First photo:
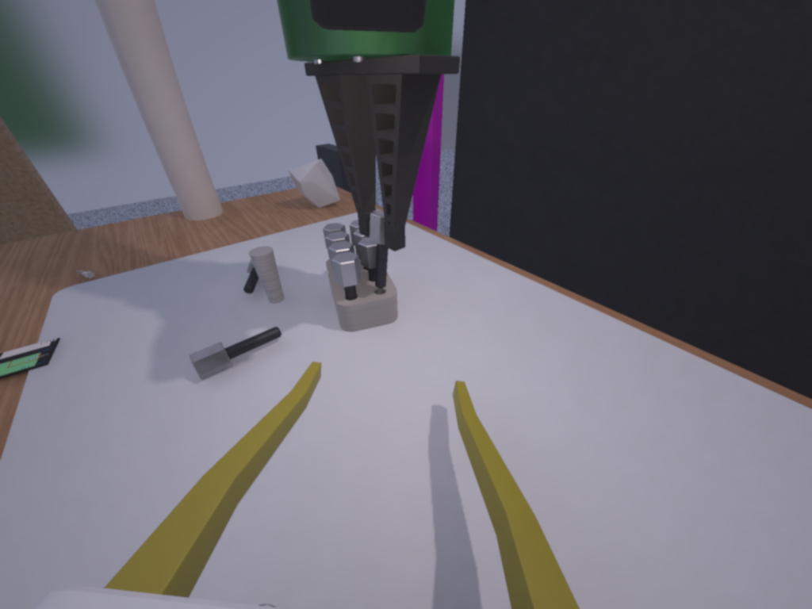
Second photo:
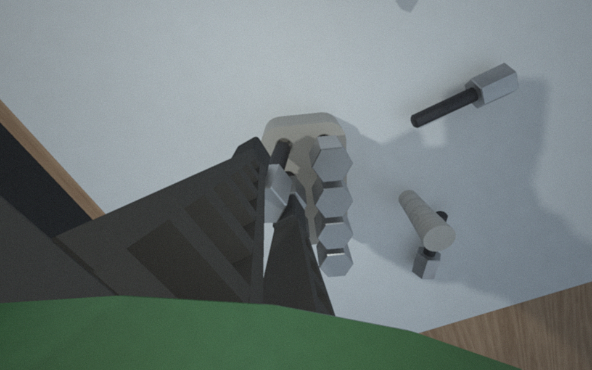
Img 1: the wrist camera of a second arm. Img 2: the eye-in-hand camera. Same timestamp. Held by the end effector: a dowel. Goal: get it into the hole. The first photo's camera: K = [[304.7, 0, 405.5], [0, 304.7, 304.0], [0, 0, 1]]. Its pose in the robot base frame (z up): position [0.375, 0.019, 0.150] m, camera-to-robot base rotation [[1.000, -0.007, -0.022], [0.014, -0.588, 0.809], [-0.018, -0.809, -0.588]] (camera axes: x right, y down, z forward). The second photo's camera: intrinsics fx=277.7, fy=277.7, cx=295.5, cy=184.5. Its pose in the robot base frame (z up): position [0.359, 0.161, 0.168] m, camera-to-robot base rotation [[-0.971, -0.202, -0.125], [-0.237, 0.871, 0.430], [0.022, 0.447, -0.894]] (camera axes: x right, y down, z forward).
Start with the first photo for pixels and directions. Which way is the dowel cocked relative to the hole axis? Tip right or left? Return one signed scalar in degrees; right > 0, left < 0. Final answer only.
-6.6

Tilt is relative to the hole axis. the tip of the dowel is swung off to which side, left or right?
left

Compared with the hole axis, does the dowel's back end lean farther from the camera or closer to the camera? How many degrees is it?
farther, 4.6 degrees

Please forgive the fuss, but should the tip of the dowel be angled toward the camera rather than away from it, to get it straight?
No
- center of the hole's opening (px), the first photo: (380, 290)
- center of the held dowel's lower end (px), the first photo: (380, 286)
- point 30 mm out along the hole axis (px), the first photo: (377, 254)
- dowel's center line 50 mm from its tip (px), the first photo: (383, 219)
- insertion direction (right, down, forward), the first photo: [0.02, 0.81, 0.59]
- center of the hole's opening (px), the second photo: (284, 146)
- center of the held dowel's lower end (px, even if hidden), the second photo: (282, 148)
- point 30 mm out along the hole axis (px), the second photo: (282, 168)
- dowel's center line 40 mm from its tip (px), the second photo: (268, 187)
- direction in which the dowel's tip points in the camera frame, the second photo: [0.10, -0.50, 0.86]
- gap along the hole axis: 4 mm
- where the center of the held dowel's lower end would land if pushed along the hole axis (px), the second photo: (283, 145)
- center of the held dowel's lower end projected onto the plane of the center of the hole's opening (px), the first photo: (380, 291)
